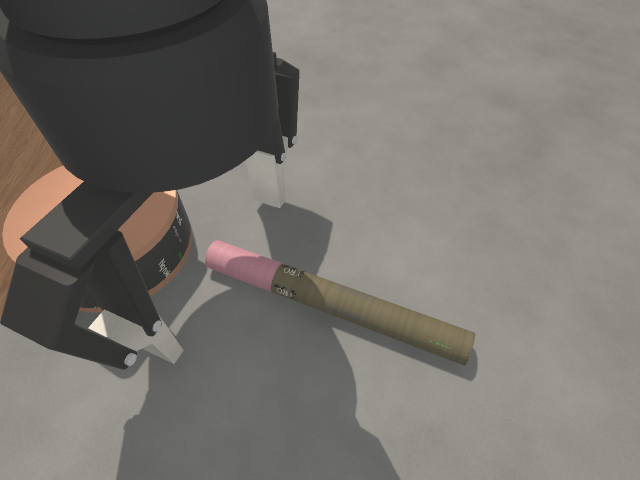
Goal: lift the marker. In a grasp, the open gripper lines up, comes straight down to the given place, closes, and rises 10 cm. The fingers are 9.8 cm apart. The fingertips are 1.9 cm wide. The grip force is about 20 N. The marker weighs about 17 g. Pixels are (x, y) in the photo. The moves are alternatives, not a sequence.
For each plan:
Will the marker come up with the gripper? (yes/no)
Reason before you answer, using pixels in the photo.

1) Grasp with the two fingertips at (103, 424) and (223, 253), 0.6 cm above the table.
Way in: a finger hits the marker at (215, 241).
Answer: no

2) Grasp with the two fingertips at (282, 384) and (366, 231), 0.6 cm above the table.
Way in: clear.
The fingers overlap it by 1.0 cm from their tips.
Width at the pads: 1.6 cm
Once gripped, the pads press on it head-on.
Weight: about 17 g
Center of mass: (330, 297), 0.0 cm horizontally from the middle of where it's gripped
The pads can hold that.
Answer: yes
